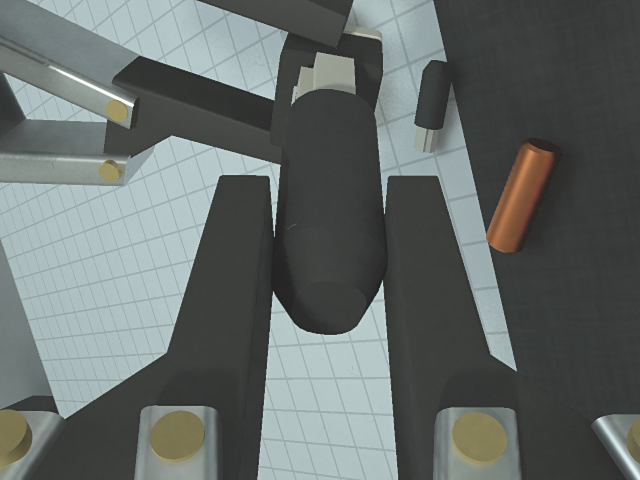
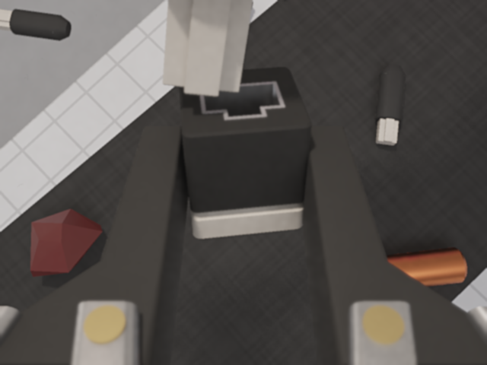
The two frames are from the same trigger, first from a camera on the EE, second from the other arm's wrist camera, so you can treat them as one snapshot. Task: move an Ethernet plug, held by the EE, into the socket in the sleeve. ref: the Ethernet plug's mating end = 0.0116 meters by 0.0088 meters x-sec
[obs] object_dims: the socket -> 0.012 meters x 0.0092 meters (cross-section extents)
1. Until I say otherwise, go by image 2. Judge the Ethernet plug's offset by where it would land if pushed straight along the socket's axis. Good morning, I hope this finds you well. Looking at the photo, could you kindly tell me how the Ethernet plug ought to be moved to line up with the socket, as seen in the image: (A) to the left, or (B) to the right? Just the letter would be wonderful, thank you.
B
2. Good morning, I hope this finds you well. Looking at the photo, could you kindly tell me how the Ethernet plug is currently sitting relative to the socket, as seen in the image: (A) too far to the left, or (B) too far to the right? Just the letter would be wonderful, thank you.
A
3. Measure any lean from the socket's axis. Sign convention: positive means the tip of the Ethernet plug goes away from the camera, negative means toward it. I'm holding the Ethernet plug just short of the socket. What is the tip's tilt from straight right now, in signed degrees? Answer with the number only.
-5.7
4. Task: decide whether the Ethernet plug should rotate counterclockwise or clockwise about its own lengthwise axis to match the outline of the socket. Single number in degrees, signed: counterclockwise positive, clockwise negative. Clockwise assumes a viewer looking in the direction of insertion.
2.3
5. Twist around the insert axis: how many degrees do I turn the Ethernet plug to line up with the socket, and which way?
2.3°, counterclockwise
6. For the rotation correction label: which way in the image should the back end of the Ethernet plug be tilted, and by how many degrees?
Left, 9.6°
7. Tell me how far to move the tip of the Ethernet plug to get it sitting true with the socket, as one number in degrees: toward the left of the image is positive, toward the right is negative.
-9.6°
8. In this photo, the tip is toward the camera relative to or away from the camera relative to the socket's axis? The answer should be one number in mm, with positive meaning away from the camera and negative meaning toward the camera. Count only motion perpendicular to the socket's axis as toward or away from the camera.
-0.4
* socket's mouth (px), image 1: [324, 108]
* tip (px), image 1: [328, 83]
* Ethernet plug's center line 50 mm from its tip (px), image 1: [328, 293]
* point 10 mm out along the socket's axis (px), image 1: [320, 130]
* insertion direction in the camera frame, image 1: [0.07, -0.55, 0.83]
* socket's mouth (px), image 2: [240, 97]
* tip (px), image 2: [200, 80]
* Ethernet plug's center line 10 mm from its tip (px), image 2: [207, 17]
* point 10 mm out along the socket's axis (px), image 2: [239, 39]
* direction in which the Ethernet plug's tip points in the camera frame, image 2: [-0.15, 0.82, 0.56]
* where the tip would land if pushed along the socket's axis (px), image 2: [201, 100]
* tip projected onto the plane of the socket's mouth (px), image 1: [329, 76]
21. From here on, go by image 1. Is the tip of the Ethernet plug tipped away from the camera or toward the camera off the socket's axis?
toward
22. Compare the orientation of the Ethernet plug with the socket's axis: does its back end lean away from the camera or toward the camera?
away
